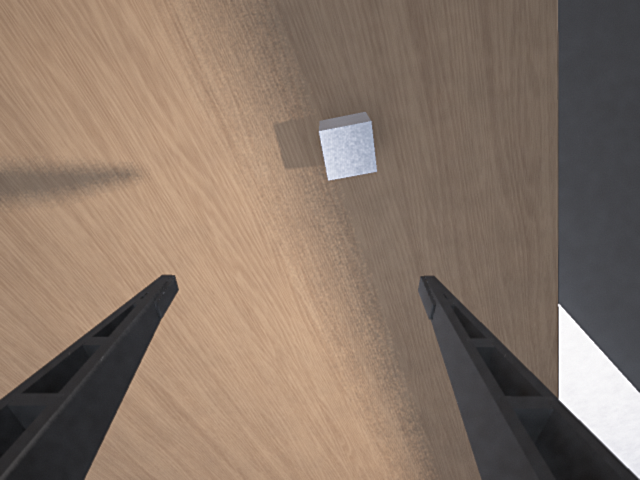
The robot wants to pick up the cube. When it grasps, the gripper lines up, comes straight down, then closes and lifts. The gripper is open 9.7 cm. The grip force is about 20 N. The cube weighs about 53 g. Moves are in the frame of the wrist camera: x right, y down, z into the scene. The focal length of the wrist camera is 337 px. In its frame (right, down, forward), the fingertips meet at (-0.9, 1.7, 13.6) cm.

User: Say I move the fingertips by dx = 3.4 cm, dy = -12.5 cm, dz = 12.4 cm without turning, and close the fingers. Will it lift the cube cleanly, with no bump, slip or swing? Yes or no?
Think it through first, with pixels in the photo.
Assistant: Open fingertips: (289, 99) and (415, 98)
Their height above the table: 1.7 cm
Way in: clear.
Between the pads: nothing. They close 0.8 cm to the side of it.
Answer: No
